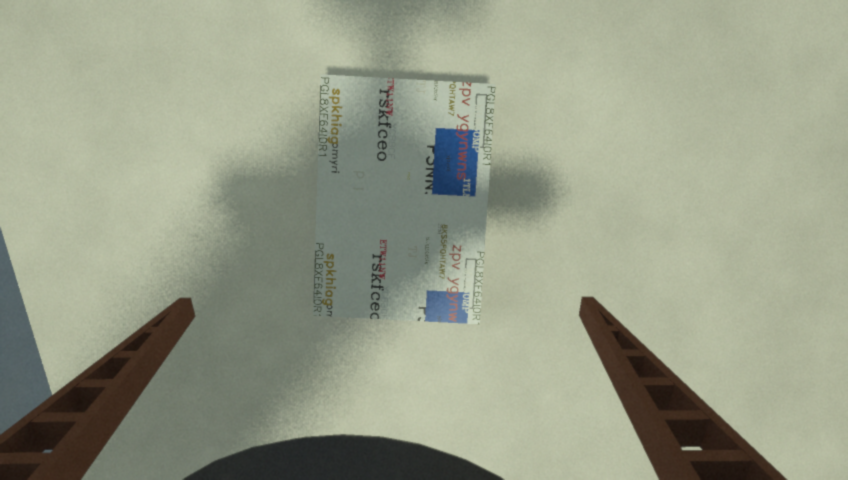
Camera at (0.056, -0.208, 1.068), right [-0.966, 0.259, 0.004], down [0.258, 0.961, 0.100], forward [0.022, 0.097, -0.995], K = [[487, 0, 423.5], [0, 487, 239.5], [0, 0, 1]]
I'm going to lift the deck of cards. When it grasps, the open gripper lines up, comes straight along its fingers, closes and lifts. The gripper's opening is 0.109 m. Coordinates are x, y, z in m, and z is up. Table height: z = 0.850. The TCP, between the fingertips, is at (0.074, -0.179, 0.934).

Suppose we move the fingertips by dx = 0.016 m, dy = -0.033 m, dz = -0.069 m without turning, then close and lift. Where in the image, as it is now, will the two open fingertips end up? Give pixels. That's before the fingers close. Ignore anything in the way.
(210, 202) and (472, 202)

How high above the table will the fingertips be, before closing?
0.014 m

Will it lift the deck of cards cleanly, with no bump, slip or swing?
No
